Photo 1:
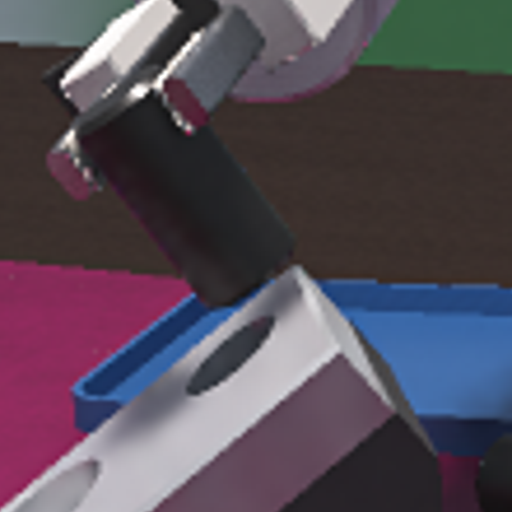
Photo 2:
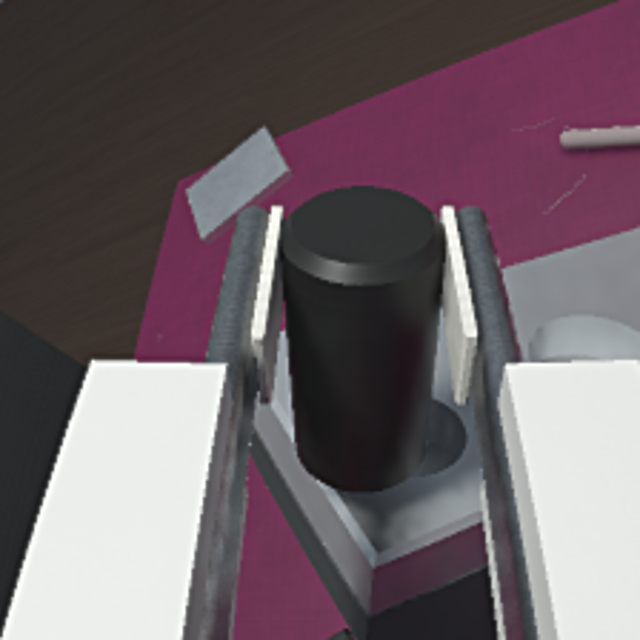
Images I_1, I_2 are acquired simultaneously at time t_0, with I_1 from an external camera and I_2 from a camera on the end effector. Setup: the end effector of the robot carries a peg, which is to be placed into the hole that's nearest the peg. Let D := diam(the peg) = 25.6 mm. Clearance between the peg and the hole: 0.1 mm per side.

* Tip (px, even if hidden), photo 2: (361, 447)
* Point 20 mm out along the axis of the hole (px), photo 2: (414, 362)
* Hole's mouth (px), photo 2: (407, 433)

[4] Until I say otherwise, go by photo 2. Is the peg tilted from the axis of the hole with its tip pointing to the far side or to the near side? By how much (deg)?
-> 4° to the far side
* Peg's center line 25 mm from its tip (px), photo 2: (362, 354)
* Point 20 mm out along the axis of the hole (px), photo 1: (173, 290)

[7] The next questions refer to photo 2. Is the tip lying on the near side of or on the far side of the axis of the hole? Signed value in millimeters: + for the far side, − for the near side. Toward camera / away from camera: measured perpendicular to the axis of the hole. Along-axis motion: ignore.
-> -13.1

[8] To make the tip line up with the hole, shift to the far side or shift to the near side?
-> Far side
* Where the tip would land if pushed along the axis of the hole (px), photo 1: (278, 305)
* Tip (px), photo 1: (255, 278)
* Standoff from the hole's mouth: 8.3 mm

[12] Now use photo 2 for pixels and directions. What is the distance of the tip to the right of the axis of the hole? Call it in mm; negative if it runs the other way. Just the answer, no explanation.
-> -9.2

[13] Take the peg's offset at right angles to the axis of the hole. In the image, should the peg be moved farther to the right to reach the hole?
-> Yes
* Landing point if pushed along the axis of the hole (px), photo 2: (359, 474)
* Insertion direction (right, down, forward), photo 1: [0.61, 0.75, 0.24]
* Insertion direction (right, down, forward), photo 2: [-0.03, 0.85, 0.52]
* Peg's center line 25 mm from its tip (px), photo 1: (188, 191)
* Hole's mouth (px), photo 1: (230, 355)

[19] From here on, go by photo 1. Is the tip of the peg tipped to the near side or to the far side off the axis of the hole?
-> Near side

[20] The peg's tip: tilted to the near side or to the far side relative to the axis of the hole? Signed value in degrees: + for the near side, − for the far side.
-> 2
